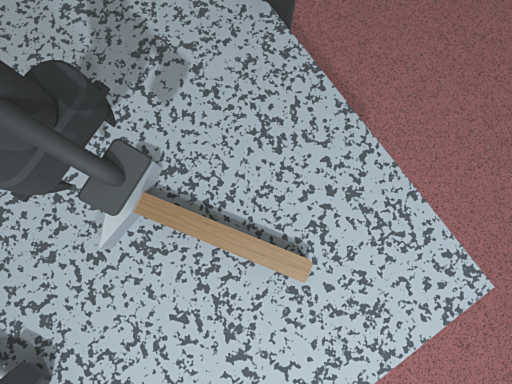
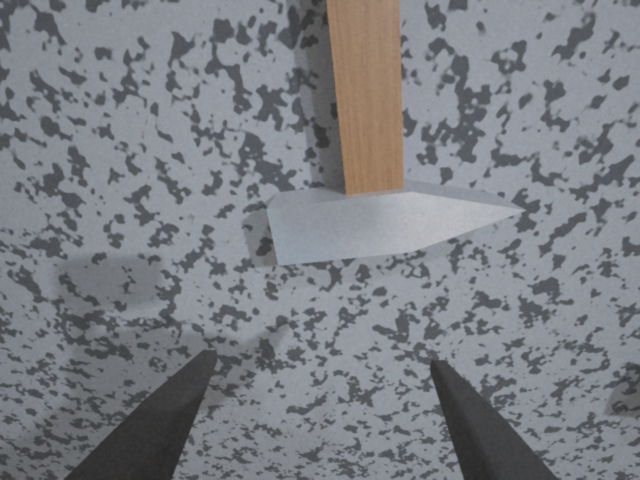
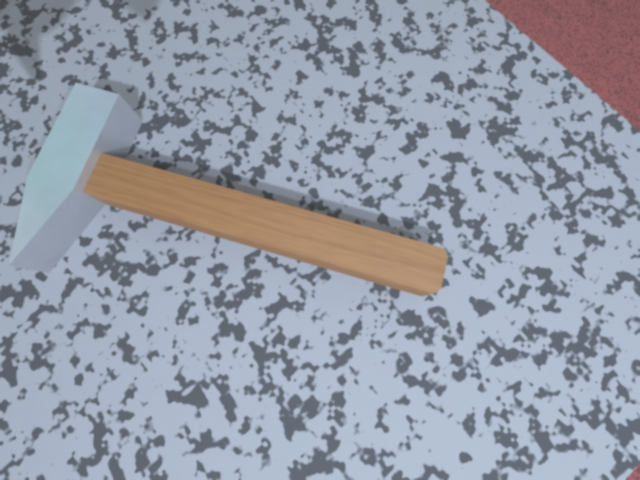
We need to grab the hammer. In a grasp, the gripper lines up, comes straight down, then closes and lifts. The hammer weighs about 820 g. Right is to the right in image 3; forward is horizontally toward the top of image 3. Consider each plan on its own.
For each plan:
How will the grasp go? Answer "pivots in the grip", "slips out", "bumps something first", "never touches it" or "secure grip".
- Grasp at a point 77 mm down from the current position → slips out
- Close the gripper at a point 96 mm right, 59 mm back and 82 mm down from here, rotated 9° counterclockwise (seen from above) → pivots in the grip
